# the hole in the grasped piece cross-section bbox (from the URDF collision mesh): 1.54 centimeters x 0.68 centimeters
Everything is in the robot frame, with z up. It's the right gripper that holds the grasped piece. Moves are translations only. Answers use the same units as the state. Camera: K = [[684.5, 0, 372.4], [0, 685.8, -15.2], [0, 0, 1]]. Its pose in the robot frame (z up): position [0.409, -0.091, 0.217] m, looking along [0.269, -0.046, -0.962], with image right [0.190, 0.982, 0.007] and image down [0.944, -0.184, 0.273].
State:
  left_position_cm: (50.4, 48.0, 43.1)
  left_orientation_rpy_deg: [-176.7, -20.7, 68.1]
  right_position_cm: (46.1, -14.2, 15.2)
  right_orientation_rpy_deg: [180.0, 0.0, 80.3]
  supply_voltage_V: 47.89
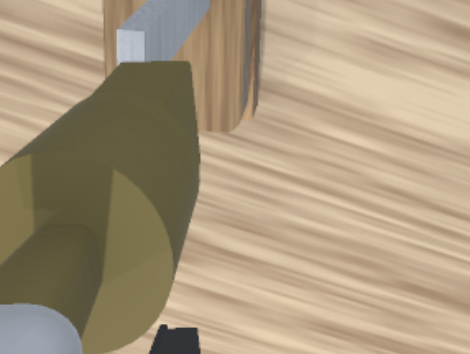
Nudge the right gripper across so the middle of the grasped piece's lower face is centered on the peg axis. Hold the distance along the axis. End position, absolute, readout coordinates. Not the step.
(45.3, -14.9, 15.2)
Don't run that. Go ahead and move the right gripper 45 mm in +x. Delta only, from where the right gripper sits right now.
(4.5, 0.0, 0.0)
